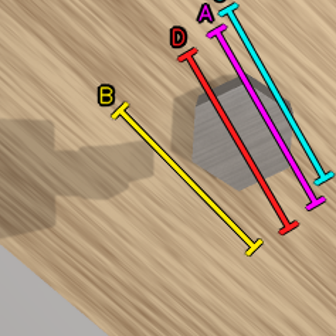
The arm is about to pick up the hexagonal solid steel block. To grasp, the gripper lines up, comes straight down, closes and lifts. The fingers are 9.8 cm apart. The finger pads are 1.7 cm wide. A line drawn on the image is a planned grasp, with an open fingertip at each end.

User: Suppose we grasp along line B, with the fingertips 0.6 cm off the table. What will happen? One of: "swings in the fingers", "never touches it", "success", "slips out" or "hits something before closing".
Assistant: never touches it
